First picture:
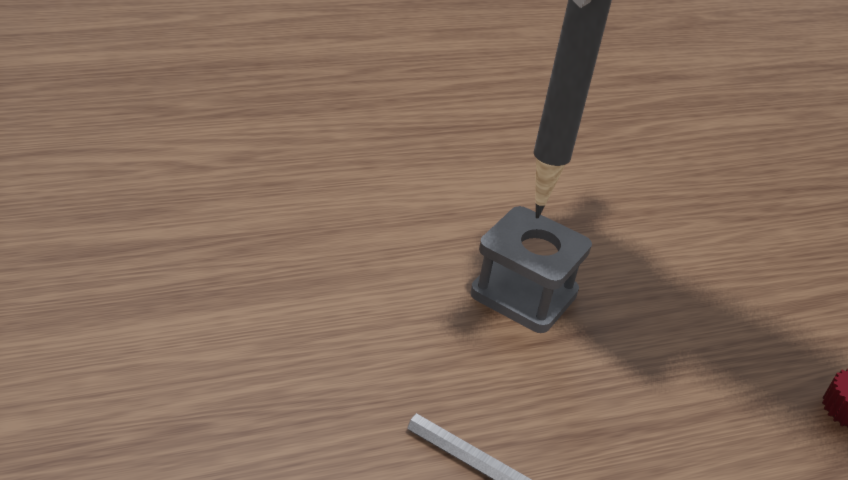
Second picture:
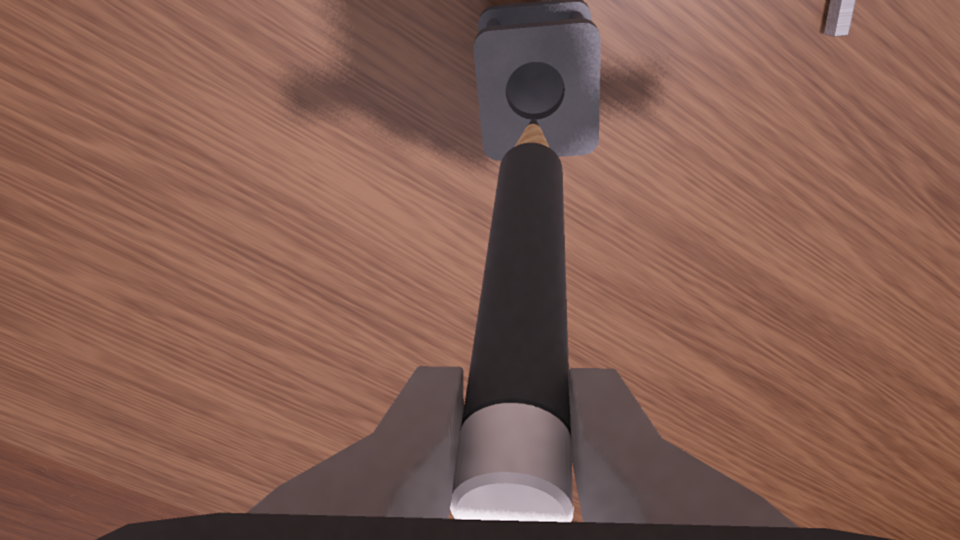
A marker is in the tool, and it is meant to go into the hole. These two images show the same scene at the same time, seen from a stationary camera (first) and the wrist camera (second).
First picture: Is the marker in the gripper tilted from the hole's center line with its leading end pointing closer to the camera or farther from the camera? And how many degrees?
3 degrees closer
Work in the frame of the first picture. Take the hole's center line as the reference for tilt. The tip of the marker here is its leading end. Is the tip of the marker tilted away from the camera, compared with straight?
No
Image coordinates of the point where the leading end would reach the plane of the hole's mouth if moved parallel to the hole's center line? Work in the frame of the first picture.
(532, 236)
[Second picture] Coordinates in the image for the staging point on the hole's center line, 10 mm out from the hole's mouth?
(535, 102)
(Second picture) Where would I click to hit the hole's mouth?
(535, 91)
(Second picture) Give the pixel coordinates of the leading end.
(533, 120)
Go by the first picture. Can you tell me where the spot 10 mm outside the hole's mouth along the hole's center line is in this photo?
(545, 226)
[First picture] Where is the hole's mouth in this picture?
(541, 242)
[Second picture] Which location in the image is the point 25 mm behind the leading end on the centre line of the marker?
(531, 155)
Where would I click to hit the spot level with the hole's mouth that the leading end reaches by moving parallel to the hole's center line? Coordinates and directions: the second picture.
(532, 107)
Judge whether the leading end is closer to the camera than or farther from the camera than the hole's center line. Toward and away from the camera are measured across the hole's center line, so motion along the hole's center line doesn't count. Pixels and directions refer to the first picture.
Farther
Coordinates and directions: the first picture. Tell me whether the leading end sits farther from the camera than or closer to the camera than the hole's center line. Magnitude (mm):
2.7 mm farther
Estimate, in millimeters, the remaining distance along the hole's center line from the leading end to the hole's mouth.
11.9 mm
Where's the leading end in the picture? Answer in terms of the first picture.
(537, 217)
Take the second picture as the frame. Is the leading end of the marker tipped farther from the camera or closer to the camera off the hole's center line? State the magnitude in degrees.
1 degree closer
